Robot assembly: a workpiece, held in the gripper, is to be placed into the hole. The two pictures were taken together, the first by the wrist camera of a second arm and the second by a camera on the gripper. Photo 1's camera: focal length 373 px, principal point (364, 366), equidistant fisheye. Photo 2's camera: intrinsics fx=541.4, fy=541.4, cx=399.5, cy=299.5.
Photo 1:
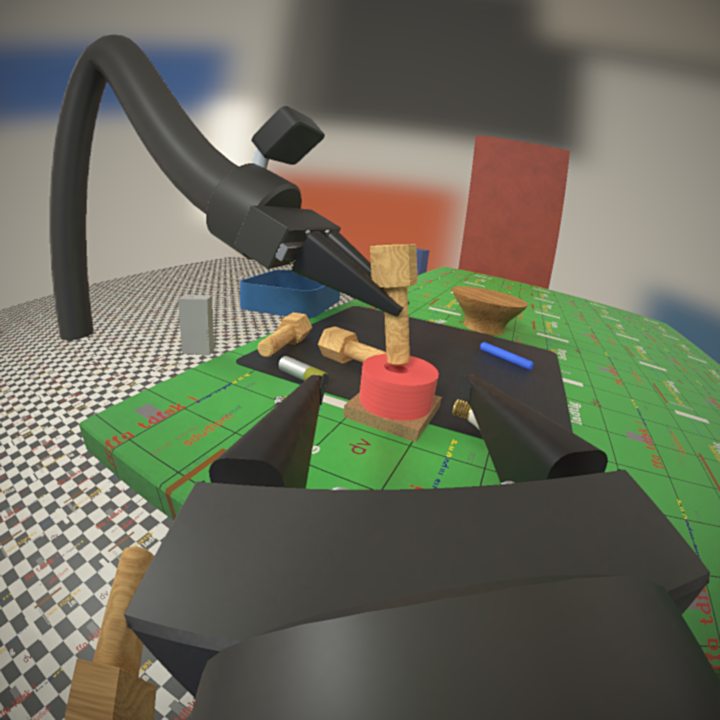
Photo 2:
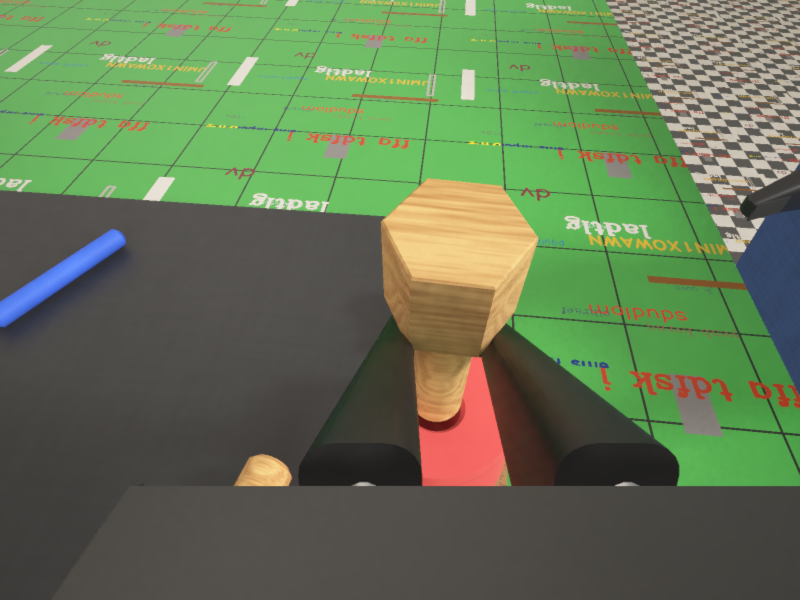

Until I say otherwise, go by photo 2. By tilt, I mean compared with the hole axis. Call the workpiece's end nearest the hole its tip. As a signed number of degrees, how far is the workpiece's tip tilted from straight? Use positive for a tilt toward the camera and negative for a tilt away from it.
-10°
